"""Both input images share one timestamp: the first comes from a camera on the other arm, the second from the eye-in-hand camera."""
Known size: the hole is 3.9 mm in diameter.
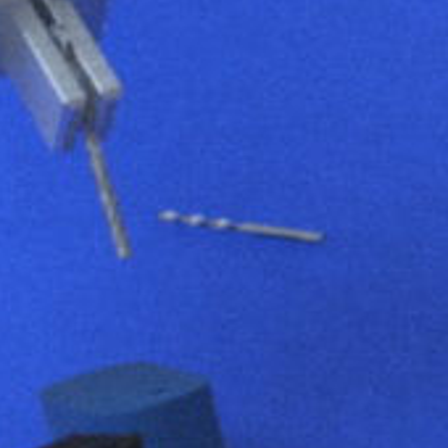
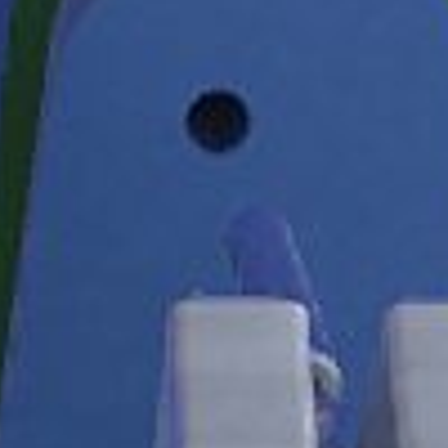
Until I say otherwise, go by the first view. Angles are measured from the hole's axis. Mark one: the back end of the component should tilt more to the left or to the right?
right

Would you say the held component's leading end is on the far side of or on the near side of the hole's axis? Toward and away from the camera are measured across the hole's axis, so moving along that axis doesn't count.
Near side

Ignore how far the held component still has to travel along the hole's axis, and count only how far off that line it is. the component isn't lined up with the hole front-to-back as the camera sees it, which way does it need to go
back, away from the camera

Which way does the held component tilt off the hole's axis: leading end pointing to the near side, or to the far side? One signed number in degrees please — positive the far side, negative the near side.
-1
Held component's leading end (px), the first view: [125, 258]
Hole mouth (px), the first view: [160, 390]
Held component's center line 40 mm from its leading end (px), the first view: [71, 71]
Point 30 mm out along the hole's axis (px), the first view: [124, 254]
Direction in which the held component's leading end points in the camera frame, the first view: [0.26, 0.95, 0.17]
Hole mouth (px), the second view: [217, 122]
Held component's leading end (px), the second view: [258, 236]
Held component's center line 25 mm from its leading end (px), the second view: [311, 410]
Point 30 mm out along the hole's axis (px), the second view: [251, 255]
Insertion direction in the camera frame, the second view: [0.02, -0.33, 0.94]
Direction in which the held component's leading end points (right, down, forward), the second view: [0.00, -0.35, 0.94]
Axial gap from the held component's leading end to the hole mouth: 29 mm
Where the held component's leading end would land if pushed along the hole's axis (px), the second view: [224, 109]
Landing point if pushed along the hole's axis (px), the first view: [160, 391]

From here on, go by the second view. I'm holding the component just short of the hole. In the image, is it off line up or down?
up
